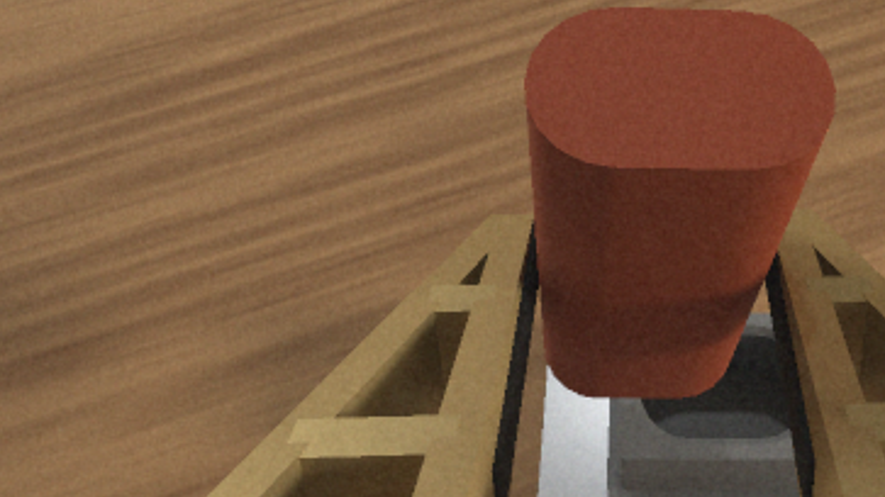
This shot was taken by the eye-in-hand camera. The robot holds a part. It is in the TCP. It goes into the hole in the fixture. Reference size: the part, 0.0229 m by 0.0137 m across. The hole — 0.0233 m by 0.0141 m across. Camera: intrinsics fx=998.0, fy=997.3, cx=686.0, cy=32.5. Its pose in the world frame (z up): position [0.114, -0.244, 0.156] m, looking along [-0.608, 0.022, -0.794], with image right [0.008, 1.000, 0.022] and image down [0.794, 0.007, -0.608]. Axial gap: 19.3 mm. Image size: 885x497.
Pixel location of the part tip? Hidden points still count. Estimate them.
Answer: [639, 340]
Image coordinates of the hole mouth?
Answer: [724, 382]
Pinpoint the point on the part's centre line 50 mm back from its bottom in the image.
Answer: [673, 138]
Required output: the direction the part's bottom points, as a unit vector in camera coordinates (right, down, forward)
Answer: [-0.09, 0.57, 0.81]
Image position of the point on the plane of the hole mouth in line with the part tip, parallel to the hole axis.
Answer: [641, 391]
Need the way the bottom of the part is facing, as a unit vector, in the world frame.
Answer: [-0.04, -0.07, -1.00]
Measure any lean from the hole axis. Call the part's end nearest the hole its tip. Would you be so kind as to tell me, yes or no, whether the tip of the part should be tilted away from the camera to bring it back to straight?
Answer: No
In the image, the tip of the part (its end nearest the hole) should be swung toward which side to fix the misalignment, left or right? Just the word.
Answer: right
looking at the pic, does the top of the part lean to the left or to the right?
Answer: right
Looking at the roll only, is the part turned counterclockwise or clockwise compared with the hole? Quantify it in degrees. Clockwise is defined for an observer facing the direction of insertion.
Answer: Counterclockwise, 1°
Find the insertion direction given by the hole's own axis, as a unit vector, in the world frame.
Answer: [0.00, 0.00, -1.00]
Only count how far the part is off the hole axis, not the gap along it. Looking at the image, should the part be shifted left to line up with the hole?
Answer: No
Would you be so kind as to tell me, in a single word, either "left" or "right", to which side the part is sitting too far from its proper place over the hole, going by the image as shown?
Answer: left
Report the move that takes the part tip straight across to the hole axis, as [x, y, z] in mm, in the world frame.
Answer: [-1.2, 11.3, 0.0]
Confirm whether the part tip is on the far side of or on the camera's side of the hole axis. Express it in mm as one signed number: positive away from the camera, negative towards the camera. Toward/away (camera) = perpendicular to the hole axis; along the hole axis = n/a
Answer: -1.9
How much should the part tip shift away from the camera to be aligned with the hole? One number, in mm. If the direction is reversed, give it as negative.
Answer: 1.9
